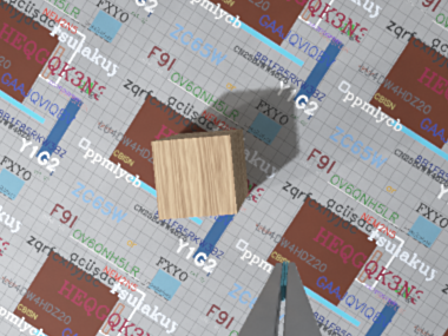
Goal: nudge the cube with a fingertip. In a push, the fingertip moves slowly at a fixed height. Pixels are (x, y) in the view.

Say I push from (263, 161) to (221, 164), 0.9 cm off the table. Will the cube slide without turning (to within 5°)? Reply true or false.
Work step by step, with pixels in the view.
In the view, it goes mostly left.
The center of mass is at (204, 170). Projected to the push's height, it's at (210, 165).
The push's line passes through the center of mass.
Pushing left, through the center of mass, slides it with almost no turn.
Answer: true
